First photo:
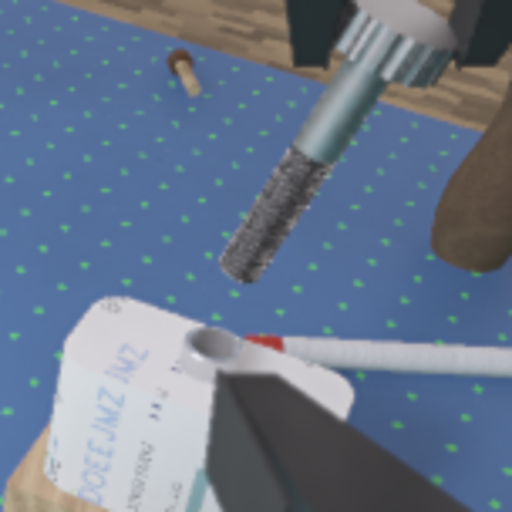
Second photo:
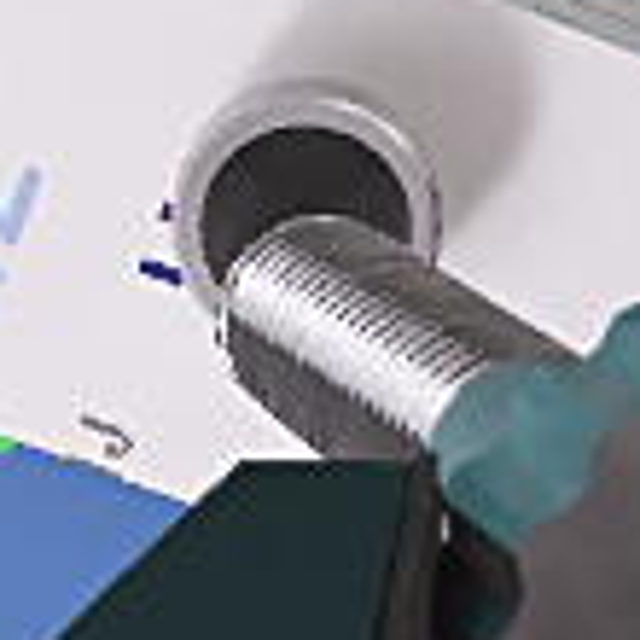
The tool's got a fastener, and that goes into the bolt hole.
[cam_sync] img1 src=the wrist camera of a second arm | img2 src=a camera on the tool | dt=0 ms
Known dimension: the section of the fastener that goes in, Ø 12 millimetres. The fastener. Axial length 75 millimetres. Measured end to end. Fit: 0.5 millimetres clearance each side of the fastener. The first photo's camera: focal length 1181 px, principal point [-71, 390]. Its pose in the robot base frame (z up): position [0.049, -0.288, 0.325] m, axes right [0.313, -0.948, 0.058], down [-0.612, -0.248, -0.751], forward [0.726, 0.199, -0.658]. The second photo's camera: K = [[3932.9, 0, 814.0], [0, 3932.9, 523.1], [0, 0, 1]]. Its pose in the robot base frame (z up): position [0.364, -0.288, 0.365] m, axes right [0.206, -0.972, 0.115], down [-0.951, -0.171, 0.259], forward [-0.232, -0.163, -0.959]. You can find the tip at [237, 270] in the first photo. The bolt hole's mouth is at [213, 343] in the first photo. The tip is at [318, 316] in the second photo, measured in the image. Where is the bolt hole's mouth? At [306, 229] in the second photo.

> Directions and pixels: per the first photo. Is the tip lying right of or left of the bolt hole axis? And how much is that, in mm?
right, 0.9 mm
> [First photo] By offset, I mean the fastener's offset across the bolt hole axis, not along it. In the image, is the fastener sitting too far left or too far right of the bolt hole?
Right
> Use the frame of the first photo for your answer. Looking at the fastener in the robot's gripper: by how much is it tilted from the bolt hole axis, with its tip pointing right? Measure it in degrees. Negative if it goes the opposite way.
-15
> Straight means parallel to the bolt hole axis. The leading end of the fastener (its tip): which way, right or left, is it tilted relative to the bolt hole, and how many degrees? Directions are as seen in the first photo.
Left, 15°
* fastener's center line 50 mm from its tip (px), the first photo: [342, 109]
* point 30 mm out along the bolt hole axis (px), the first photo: [238, 254]
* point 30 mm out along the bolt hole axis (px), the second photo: [301, 333]
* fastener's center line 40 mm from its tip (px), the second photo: [547, 482]
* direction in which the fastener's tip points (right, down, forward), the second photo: [-0.38, -0.24, 0.89]
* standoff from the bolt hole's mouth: 24.9 mm
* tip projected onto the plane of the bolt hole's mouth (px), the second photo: [320, 232]
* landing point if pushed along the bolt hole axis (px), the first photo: [217, 344]
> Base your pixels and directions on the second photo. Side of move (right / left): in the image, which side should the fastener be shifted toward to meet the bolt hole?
Left
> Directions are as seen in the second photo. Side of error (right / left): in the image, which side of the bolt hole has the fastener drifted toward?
Right
